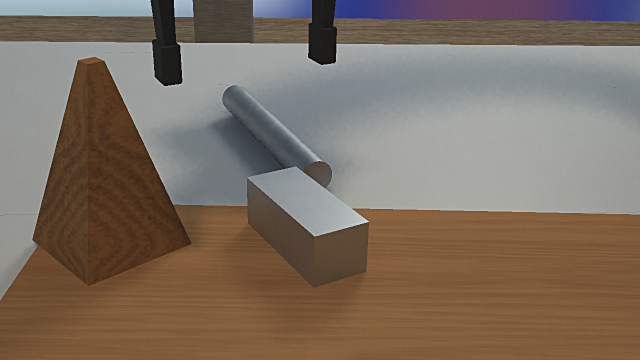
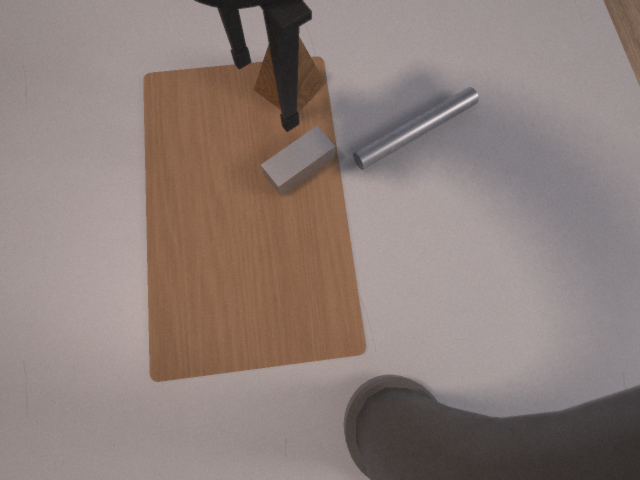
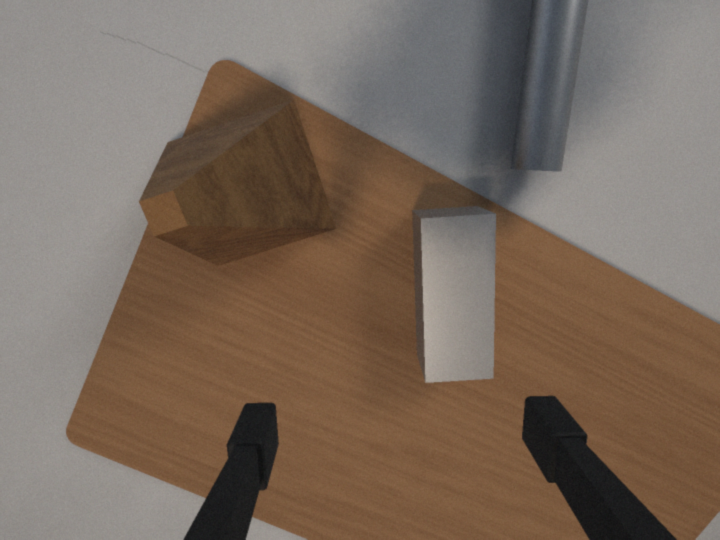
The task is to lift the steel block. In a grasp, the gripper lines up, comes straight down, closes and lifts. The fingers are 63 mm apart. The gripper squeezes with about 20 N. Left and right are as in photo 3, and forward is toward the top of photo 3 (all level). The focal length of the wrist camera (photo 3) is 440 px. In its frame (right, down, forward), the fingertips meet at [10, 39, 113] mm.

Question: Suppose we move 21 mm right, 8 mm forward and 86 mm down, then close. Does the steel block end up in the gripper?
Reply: Yes

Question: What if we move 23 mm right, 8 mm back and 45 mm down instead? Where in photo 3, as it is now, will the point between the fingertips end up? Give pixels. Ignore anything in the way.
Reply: [451, 367]

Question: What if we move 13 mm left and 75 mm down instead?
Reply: [351, 317]

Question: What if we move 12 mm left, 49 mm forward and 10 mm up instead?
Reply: [353, 240]

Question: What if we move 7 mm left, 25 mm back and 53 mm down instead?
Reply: [367, 398]
